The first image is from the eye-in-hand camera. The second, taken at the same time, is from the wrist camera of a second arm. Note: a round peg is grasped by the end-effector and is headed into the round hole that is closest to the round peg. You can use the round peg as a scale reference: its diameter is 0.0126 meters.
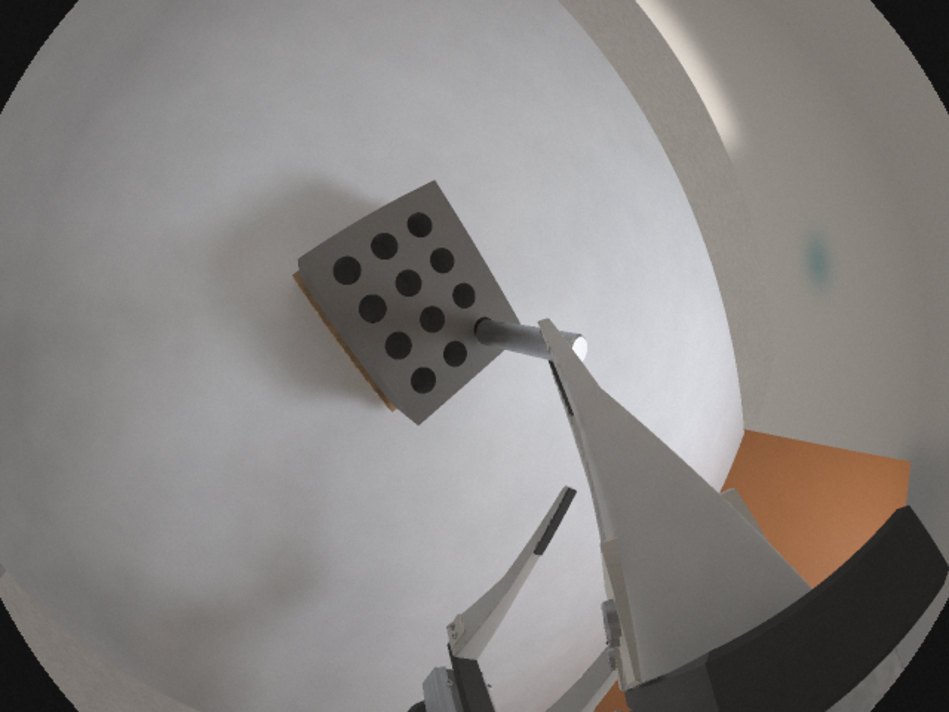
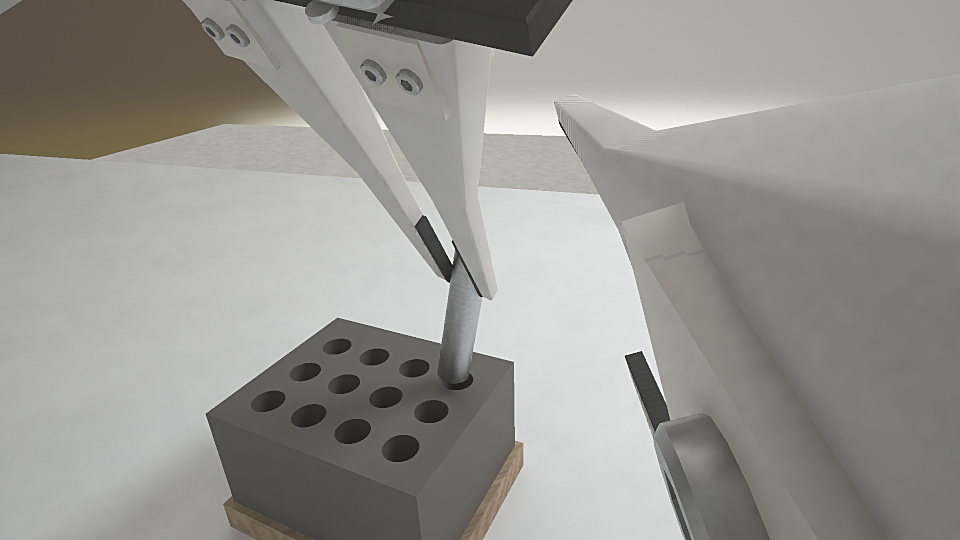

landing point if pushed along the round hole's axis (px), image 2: (453, 383)

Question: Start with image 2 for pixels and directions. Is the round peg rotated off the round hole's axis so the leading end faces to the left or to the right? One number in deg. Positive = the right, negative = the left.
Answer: -11
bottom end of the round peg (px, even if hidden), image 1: (484, 332)
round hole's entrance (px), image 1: (484, 329)
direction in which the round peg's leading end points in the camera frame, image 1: [-0.61, -0.17, 0.77]
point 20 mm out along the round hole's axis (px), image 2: (454, 338)

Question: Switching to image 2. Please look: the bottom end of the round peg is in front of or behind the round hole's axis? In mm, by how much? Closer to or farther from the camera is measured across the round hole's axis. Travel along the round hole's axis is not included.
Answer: 2 mm in front

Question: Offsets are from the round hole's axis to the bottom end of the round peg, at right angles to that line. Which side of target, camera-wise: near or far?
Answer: Near.
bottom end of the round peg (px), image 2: (452, 375)
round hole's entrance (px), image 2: (457, 380)
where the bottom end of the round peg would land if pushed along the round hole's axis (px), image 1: (480, 331)

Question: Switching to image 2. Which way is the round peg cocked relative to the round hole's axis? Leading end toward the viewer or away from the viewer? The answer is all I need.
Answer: away

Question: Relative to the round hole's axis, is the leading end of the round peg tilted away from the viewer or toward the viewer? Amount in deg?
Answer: 2° away
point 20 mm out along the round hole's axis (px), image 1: (506, 329)
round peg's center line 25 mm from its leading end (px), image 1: (520, 338)
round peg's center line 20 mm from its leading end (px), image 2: (459, 333)
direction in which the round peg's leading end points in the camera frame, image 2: [-0.15, 0.88, 0.45]

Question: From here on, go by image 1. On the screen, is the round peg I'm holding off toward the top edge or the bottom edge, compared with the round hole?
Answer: bottom

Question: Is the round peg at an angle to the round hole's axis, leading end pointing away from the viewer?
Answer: no
